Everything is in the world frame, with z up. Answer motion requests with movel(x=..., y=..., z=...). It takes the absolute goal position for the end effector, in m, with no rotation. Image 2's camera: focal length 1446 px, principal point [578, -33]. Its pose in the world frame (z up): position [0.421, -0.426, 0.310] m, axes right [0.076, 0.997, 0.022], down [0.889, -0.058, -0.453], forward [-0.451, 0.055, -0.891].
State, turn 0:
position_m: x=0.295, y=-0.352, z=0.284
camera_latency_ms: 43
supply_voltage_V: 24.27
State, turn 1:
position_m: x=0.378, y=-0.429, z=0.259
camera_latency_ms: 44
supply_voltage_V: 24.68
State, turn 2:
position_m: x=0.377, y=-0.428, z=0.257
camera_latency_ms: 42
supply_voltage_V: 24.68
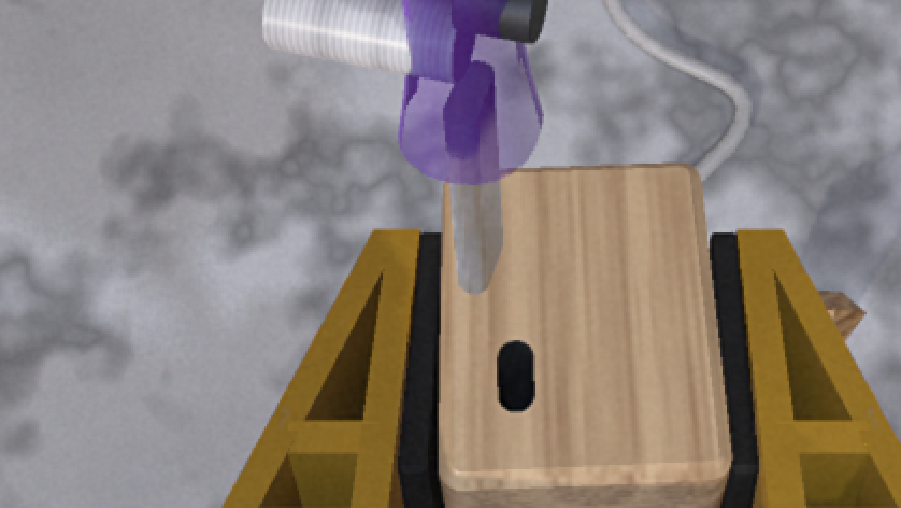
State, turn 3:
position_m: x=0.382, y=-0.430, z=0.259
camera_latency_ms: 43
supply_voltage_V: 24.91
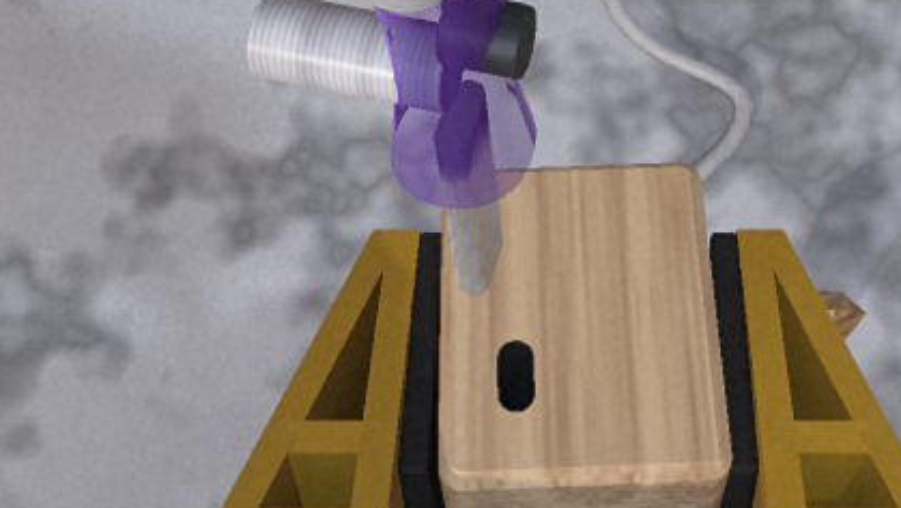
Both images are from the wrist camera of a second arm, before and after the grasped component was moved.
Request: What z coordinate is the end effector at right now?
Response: 0.259

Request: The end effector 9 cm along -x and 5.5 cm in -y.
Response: movel(x=0.292, y=-0.485, z=0.259)
